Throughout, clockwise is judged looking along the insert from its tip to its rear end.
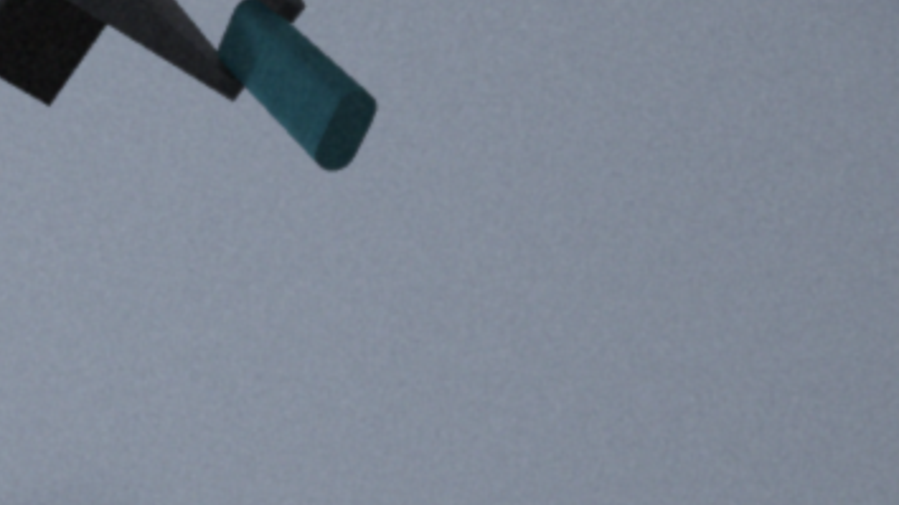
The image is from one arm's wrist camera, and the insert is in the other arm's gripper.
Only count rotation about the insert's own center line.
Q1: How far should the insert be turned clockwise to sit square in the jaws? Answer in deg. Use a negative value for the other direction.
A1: 15.4
